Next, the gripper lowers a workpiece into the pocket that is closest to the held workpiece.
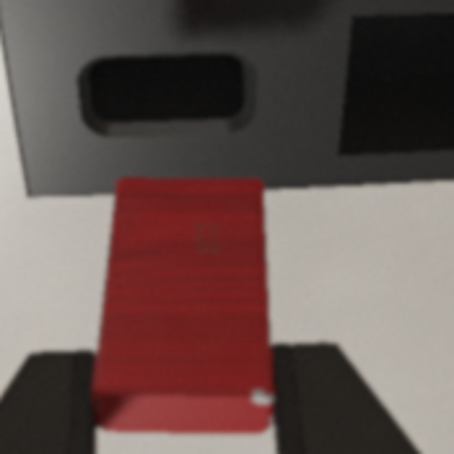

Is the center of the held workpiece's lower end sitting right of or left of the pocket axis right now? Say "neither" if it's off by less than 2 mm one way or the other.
Right
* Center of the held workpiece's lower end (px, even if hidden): [189, 198]
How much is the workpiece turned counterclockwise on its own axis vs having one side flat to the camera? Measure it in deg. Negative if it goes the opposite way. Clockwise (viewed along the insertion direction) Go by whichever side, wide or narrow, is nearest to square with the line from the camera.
+2
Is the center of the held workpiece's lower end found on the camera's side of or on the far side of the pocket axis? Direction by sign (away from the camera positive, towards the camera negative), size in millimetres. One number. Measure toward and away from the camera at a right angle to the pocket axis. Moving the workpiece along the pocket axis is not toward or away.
+1.4
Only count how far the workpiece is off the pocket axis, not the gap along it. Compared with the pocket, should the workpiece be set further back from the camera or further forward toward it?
Further forward
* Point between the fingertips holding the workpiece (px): [183, 360]
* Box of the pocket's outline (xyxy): [86, 59, 246, 130]
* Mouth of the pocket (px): [167, 96]
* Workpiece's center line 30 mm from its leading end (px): [183, 376]
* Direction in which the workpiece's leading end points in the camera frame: [0.05, -0.60, 0.80]
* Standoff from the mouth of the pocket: 21.2 mm
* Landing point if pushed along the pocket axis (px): [185, 102]
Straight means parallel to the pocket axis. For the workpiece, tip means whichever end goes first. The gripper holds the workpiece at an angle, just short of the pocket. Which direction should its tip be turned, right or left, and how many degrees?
Left, 3 degrees
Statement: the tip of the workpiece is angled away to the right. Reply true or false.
true
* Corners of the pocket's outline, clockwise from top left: [86, 65], [246, 59], [245, 125], [92, 130]
